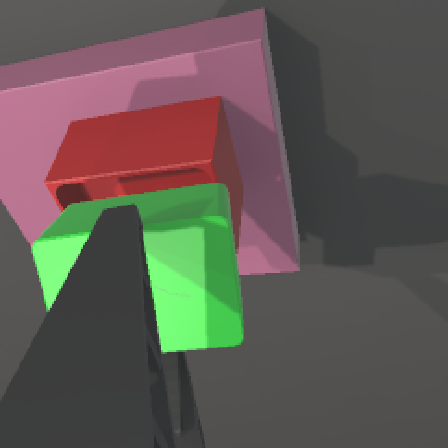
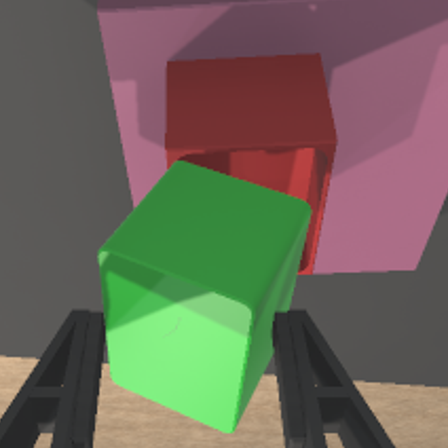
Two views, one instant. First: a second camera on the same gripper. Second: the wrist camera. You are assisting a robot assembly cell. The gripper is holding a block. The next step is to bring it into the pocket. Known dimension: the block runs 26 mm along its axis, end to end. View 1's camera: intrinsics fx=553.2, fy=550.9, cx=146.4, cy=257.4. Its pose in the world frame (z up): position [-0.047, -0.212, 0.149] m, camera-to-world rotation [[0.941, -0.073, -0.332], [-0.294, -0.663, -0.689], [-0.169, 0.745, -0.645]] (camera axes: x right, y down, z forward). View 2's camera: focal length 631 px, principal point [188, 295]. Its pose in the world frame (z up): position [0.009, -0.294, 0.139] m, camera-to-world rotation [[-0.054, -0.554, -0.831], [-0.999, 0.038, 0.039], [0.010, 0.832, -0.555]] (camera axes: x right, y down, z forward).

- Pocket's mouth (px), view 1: [143, 220]
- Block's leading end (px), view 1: [153, 247]
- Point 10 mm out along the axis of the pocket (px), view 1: [136, 249]
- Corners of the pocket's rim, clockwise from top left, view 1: [50, 186], [207, 165], [231, 252], [93, 263]
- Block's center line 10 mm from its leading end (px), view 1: [148, 263]
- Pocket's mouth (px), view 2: [248, 220]
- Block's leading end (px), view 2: [232, 255]
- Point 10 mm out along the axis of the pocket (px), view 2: [251, 258]
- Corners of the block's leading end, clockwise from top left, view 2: [173, 156], [314, 201], [282, 338], [170, 295]
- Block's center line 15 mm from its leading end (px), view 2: [198, 308]
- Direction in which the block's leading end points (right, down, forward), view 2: [0.44, -0.66, 0.61]
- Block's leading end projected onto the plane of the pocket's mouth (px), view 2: [229, 201]
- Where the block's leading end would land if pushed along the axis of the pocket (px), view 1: [162, 206]
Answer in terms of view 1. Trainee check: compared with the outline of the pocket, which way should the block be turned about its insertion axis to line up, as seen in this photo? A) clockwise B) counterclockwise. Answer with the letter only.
B
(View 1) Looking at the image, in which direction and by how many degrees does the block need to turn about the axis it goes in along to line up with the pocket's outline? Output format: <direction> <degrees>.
counterclockwise 3
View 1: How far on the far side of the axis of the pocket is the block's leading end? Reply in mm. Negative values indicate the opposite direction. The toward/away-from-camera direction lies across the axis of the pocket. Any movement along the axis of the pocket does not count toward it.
-6
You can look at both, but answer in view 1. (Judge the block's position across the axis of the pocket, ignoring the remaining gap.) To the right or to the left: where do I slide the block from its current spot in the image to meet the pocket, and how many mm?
To the left, 4 mm
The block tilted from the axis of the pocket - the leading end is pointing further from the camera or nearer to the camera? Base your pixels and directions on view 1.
Further
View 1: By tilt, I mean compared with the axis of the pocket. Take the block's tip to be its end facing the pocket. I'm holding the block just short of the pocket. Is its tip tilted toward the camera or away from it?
Away from the camera.
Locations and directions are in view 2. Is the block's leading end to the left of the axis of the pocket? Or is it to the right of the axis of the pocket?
Left
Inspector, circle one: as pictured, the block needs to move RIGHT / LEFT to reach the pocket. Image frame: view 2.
Right
